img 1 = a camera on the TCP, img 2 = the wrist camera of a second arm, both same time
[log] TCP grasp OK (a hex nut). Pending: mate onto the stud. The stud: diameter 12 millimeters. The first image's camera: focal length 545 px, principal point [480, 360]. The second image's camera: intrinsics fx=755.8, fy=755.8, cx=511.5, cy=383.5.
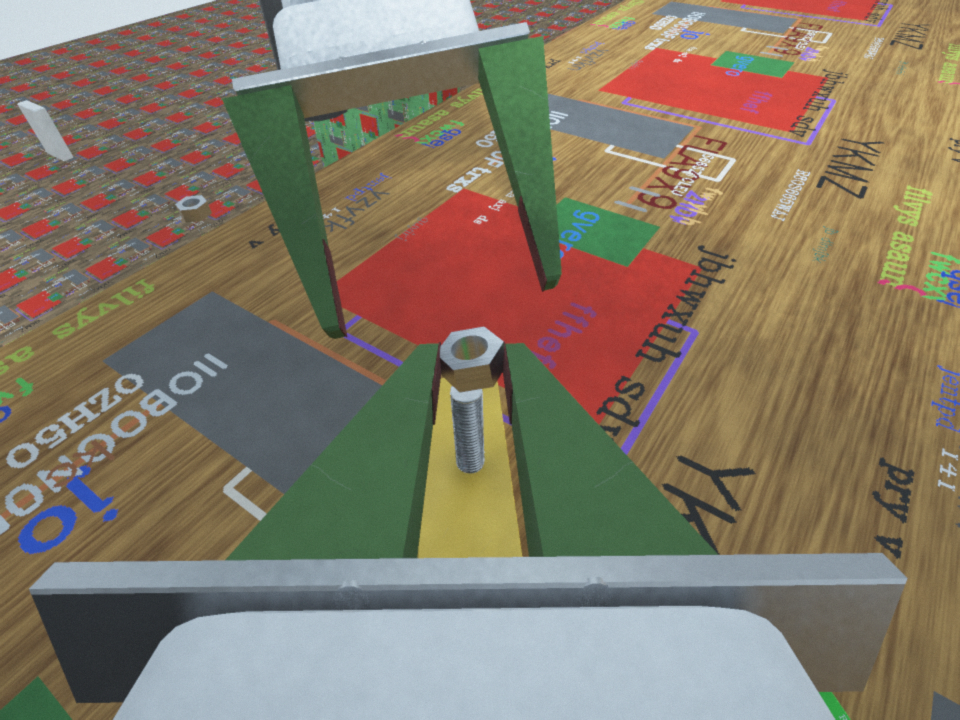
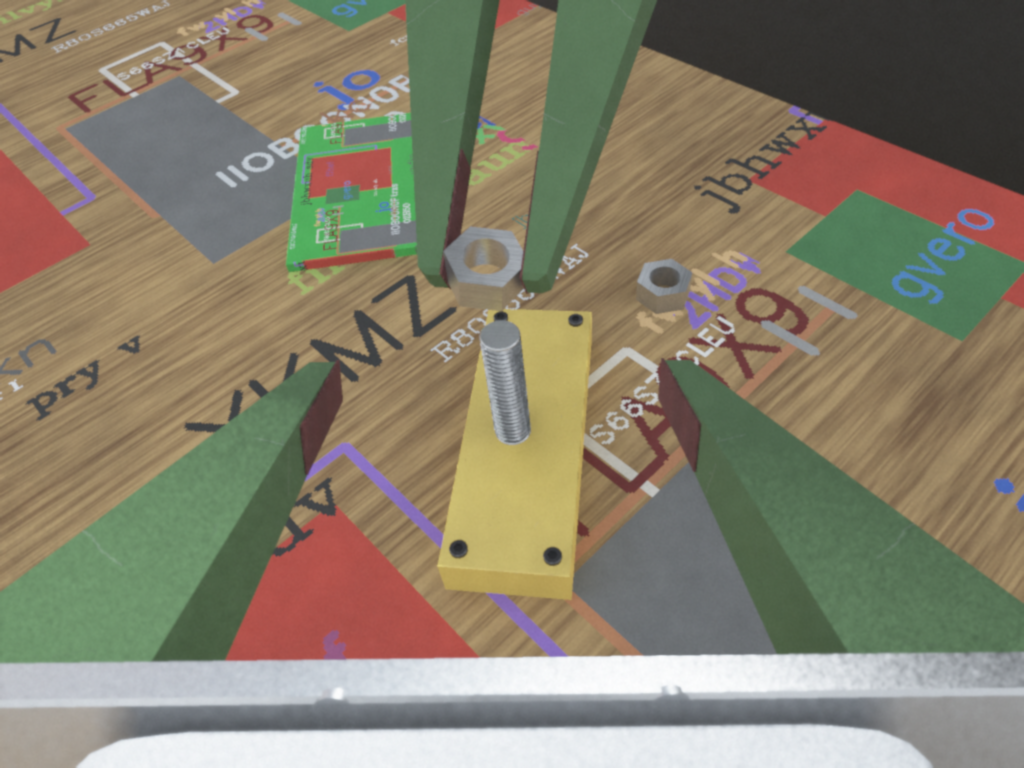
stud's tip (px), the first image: [466, 390]
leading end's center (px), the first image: [474, 370]
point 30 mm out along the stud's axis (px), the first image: [462, 328]
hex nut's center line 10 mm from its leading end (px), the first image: [469, 347]
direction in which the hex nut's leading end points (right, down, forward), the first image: [0.16, 0.75, 0.65]
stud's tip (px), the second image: [499, 334]
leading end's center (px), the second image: [485, 281]
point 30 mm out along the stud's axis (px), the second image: [488, 252]
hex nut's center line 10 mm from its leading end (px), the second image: [486, 256]
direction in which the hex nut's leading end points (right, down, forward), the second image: [-0.04, 0.54, 0.84]
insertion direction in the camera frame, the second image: [0.08, 0.63, 0.77]
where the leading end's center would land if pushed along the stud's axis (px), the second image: [491, 321]
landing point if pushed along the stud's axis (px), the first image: [475, 400]
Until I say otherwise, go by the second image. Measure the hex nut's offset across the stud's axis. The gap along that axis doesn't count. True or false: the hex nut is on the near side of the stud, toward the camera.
False
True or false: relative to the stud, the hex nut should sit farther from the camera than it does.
False
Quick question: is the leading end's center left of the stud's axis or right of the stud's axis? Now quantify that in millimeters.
left, 1.8 mm
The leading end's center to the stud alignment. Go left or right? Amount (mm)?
right, 1.8 mm
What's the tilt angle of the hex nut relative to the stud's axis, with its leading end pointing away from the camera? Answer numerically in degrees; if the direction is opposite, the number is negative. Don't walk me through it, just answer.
7
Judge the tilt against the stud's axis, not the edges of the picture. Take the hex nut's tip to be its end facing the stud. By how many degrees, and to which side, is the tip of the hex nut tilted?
6° to the left
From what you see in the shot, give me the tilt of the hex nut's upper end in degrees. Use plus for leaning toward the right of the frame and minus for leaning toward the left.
6°
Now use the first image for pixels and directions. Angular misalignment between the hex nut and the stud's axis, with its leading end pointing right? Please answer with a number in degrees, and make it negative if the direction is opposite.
8
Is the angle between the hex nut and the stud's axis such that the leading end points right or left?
right
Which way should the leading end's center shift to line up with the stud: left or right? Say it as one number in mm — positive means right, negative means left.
-3.2
